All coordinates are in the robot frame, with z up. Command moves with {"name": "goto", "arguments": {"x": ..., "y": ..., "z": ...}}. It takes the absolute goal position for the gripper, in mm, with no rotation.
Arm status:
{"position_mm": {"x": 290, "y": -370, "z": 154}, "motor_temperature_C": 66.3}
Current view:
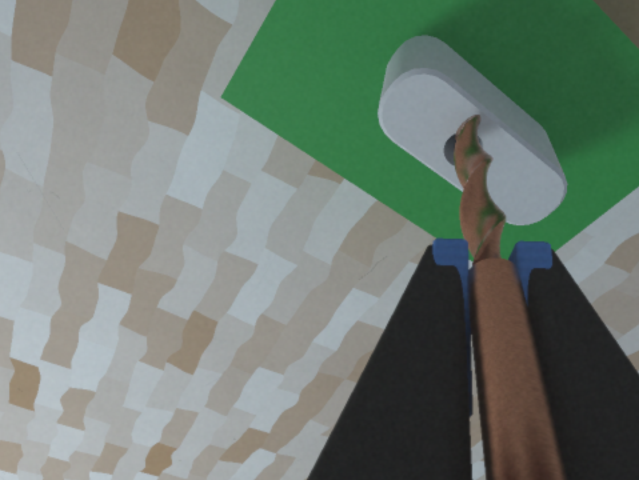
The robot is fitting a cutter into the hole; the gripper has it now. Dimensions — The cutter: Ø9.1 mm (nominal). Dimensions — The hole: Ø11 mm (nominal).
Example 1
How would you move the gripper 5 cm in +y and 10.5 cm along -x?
{"name": "goto", "arguments": {"x": 185, "y": -320, "z": 154}}
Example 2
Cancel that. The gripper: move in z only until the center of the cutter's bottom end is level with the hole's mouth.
{"name": "goto", "arguments": {"x": 290, "y": -370, "z": 154}}
